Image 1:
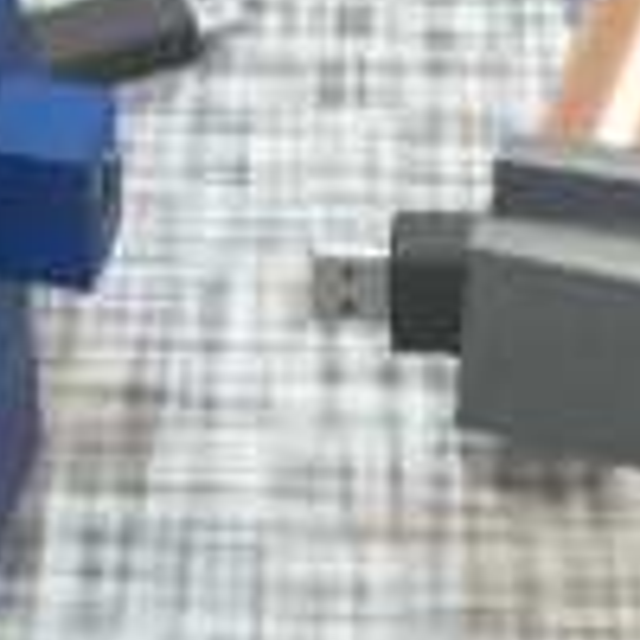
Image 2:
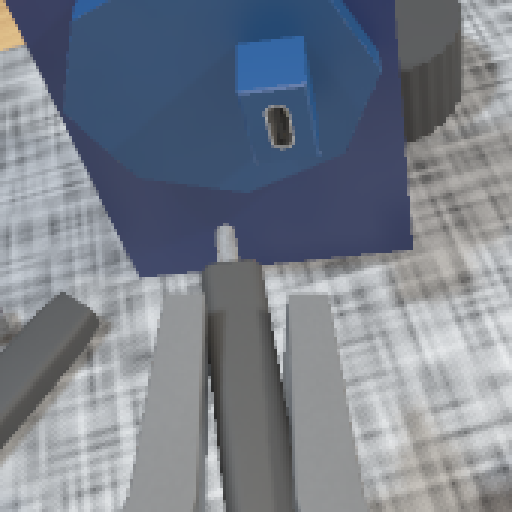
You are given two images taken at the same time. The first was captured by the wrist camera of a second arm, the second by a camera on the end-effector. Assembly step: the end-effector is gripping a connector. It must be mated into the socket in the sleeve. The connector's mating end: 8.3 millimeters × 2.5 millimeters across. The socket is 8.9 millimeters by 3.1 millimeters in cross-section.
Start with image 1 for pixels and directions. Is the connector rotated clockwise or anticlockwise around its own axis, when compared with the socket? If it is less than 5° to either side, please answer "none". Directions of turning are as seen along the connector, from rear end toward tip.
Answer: clockwise
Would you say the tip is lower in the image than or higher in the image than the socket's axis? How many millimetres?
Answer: lower, 5 mm
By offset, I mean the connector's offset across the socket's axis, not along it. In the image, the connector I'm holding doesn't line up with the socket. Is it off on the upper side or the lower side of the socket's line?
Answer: lower
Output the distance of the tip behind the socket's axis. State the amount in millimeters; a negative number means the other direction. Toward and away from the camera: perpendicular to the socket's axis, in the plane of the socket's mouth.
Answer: -6
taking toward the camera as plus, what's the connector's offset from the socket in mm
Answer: +6 mm
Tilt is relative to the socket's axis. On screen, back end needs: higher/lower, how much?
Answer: Lower, 7°
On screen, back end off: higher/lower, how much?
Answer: Higher, 7°
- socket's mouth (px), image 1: [106, 192]
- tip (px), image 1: [311, 280]
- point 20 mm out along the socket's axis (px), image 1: [321, 226]
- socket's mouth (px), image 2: [279, 127]
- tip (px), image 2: [225, 244]
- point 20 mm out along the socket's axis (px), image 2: [284, 237]
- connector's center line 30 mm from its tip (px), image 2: [256, 462]
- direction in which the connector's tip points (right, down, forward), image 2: [-0.13, -0.67, 0.73]
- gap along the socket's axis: 21 mm
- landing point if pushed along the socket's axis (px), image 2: [227, 129]
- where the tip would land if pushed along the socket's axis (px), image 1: [82, 243]
